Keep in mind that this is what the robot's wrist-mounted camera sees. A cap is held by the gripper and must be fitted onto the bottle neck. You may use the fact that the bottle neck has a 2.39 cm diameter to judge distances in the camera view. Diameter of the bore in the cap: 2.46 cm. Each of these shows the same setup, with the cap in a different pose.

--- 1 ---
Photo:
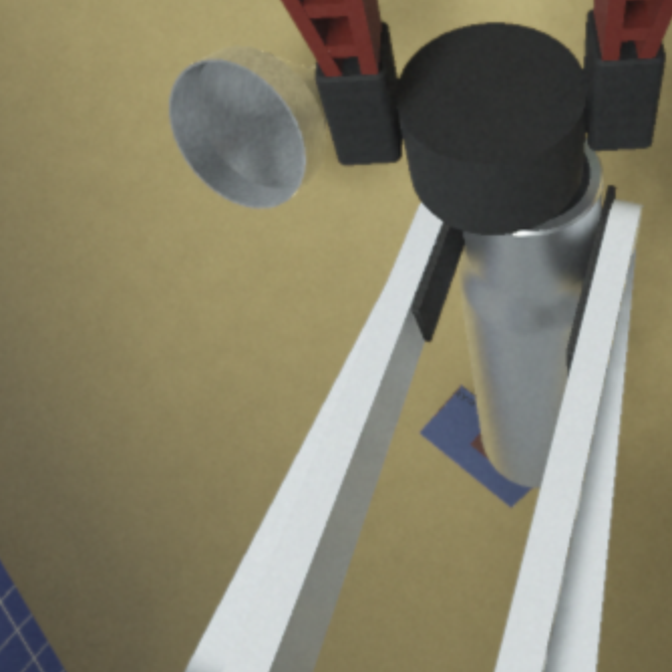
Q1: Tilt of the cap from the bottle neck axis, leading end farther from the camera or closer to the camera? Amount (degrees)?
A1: 0°
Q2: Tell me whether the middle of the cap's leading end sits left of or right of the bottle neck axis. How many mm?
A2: left, 5 mm
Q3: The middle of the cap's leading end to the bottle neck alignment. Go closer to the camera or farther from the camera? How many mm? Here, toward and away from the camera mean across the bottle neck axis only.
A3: 0 mm
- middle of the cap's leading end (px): [496, 162]

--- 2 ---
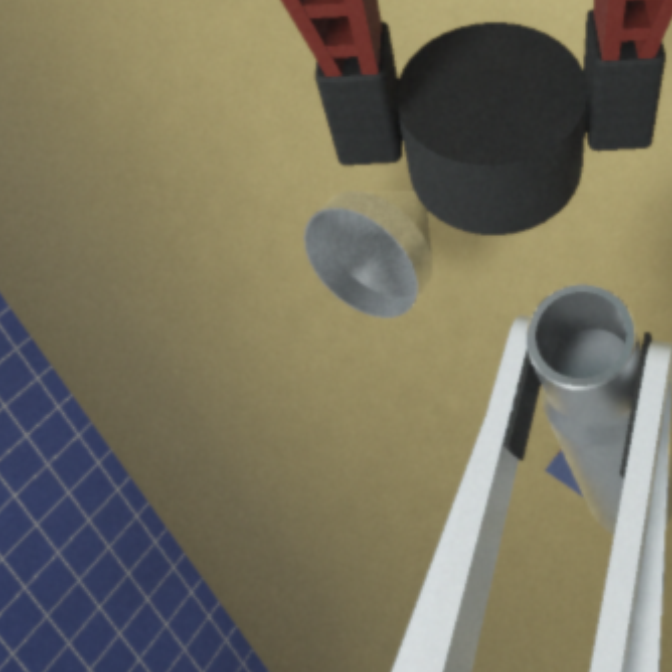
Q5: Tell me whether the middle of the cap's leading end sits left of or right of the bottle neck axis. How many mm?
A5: left, 4 mm
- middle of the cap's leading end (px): [495, 162]

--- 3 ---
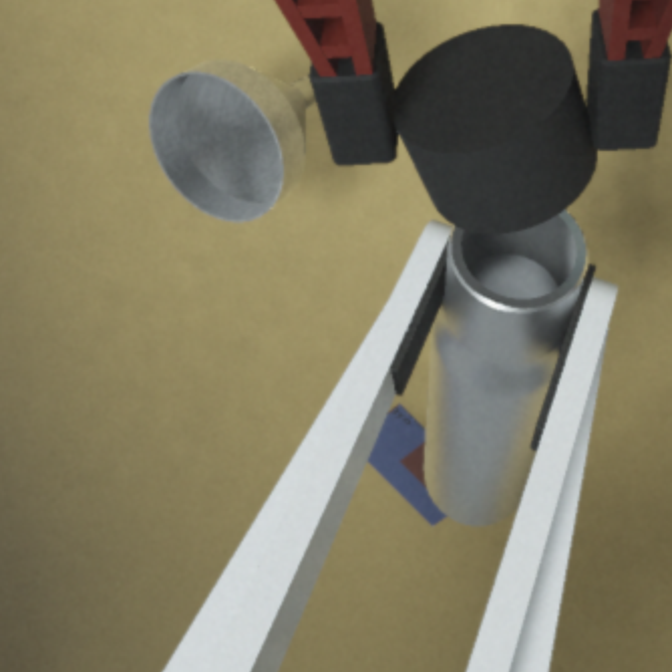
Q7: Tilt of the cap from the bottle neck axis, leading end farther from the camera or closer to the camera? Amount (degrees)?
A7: closer, 4°
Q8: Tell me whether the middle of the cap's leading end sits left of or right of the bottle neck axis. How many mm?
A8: left, 3 mm
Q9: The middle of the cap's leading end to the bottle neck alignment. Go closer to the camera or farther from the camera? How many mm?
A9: closer, 4 mm
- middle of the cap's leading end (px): [512, 165]

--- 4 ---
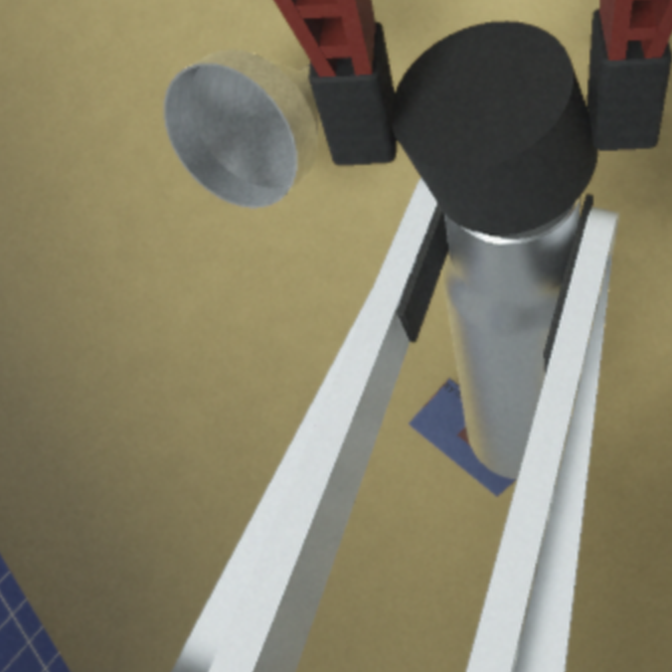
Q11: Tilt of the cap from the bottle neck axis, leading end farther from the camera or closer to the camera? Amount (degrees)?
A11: farther, 1°
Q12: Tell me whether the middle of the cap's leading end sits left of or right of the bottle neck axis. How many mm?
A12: right, 1 mm
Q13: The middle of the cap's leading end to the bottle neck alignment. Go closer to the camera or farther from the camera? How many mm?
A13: farther, 3 mm
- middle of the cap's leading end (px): [513, 159]

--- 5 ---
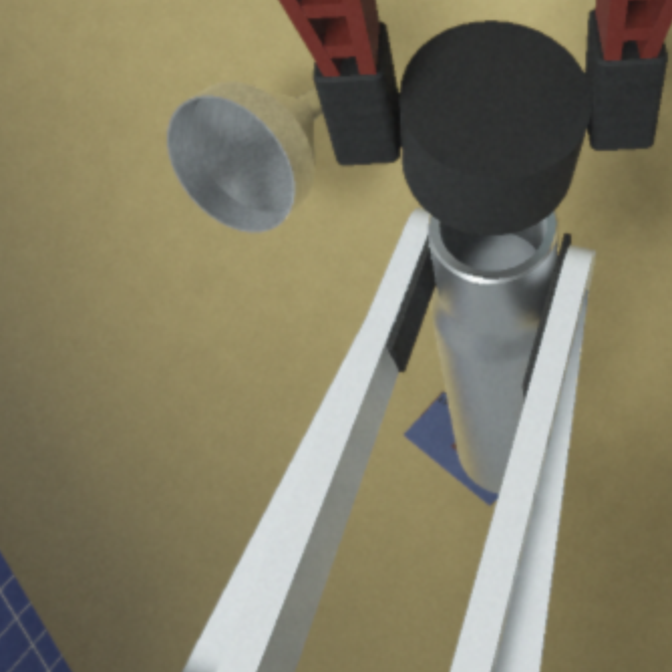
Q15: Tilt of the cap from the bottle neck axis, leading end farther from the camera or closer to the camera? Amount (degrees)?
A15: farther, 7°
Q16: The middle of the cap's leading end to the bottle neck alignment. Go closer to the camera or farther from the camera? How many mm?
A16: farther, 3 mm
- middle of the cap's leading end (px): [488, 157]

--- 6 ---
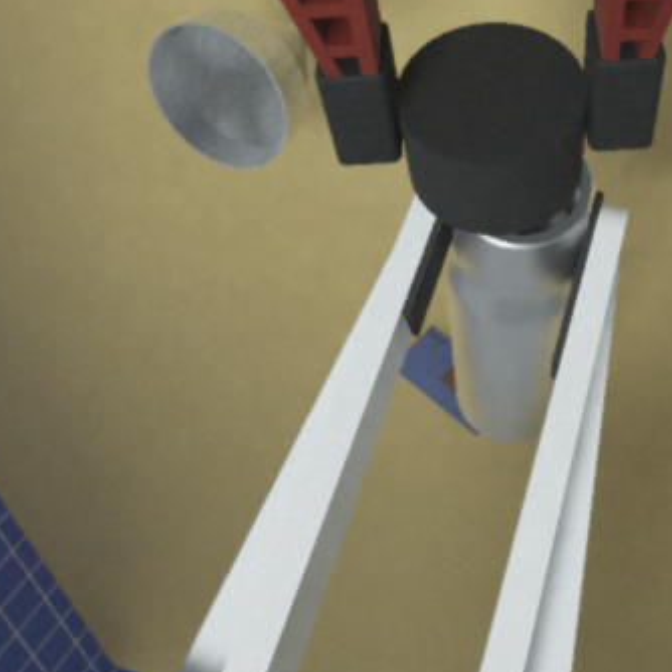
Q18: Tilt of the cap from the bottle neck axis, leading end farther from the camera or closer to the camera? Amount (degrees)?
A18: closer, 5°
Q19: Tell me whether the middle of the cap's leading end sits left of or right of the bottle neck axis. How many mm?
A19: left, 4 mm
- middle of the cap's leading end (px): [495, 162]

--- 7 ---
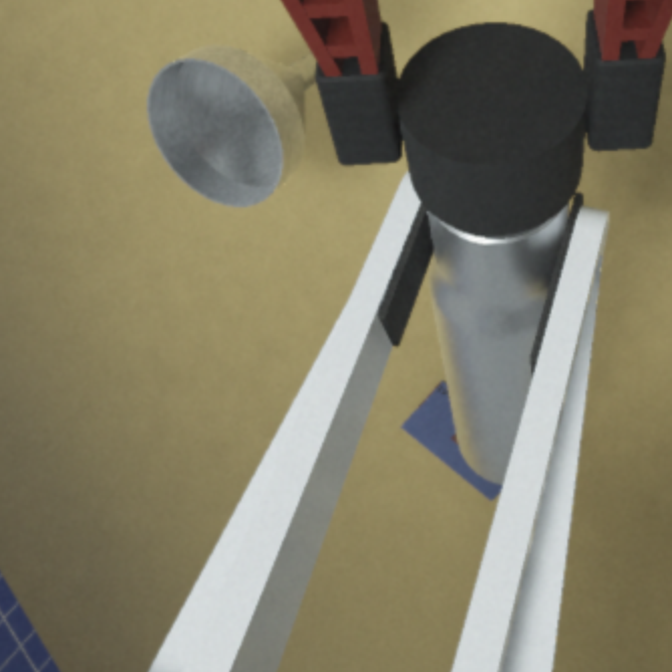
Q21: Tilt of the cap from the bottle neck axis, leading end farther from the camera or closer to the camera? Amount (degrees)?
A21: 0°
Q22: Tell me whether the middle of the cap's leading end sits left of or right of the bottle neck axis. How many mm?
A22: 0 mm
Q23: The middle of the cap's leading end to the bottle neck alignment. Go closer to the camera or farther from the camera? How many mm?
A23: 0 mm
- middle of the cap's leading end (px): [495, 162]
